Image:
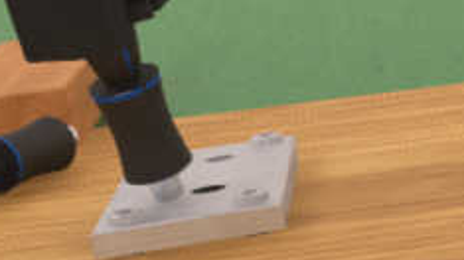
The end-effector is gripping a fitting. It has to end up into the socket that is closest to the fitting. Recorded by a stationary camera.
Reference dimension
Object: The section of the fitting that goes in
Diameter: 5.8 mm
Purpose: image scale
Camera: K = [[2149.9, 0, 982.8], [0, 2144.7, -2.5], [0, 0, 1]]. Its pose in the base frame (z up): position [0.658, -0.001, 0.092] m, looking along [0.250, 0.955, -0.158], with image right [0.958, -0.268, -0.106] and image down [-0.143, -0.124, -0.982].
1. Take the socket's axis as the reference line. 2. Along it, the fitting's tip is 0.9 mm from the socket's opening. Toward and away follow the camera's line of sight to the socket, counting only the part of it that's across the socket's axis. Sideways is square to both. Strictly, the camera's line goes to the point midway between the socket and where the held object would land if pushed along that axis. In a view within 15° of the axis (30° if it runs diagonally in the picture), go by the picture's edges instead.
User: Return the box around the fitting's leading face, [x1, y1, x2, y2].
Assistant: [153, 185, 184, 202]

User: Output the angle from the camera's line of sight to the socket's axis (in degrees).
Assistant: 79

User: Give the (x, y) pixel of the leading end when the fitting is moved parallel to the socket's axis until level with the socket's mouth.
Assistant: [170, 198]

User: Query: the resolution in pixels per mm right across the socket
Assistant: 5.5

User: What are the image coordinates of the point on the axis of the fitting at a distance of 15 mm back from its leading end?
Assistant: [142, 127]

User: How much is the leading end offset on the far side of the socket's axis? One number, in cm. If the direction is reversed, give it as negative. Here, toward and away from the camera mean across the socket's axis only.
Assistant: -0.24

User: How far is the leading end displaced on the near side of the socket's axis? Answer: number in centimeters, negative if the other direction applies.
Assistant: 0.24

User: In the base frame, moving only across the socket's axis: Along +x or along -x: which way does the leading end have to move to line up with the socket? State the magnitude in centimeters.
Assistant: 0.68 cm +x

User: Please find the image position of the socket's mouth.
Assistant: [208, 189]

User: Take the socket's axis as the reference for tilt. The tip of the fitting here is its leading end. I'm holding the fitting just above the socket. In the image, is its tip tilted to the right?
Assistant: Yes

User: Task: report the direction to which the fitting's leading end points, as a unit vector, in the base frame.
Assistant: [0.14, 0.27, -0.95]

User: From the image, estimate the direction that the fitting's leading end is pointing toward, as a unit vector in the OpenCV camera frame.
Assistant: [0.17, 0.88, 0.45]

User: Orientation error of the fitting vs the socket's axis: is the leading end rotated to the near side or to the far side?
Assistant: far side

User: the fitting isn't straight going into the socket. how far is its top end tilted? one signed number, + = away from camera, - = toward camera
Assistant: -15°

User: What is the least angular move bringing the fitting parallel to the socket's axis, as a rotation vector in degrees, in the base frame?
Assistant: [-16, 8, 0]
